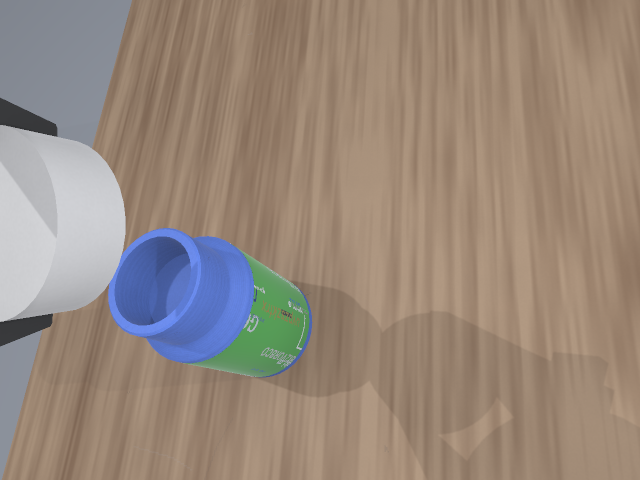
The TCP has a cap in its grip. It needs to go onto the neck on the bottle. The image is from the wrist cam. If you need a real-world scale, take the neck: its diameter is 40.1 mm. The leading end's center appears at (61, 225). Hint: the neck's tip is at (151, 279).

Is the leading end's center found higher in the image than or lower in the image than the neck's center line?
higher
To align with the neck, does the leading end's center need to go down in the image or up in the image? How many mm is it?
down, 4.2 mm
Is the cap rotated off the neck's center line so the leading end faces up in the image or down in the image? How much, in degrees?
up, 19.5°
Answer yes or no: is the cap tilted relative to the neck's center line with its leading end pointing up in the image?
yes
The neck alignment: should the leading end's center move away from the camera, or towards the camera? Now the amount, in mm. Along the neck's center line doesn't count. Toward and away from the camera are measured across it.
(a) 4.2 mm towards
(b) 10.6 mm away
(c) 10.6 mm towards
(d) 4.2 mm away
b
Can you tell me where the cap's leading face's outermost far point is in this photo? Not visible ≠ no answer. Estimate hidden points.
(6, 205)
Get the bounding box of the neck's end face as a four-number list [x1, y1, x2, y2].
[108, 229, 197, 333]
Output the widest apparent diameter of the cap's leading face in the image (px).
170 px
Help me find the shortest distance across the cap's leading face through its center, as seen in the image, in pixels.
121 px
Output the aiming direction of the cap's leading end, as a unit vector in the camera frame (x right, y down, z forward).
[0.39, 0.00, 0.92]
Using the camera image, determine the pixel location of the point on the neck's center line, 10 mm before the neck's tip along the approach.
(132, 271)
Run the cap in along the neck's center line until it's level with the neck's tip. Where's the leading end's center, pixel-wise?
(178, 277)
